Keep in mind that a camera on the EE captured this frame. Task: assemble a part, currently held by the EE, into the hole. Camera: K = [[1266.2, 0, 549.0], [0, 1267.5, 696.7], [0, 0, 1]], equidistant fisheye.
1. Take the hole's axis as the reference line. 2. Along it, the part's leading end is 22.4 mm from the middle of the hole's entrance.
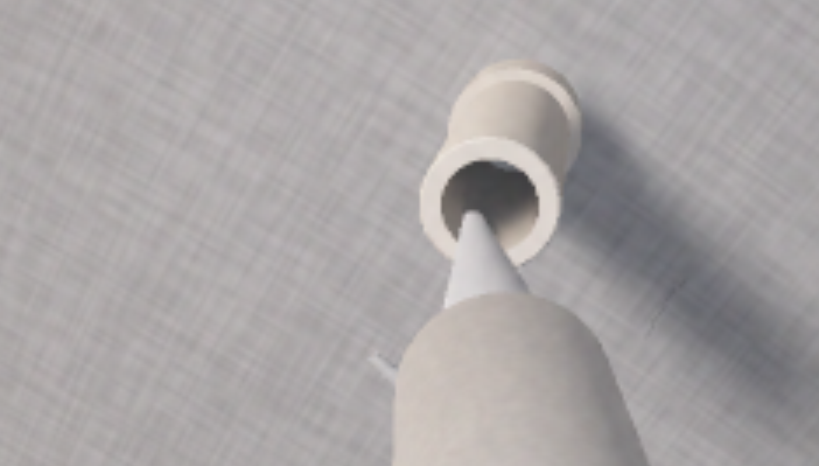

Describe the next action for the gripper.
Swing the part's back end 8 degrees left, pivoting on its tip. Move the part 4 mm toward the bottom of the picture. Then guide it straight in.
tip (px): [473, 220]
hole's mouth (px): [489, 206]
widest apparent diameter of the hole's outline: 99 px
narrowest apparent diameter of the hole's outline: 93 px
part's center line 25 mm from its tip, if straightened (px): [449, 285]
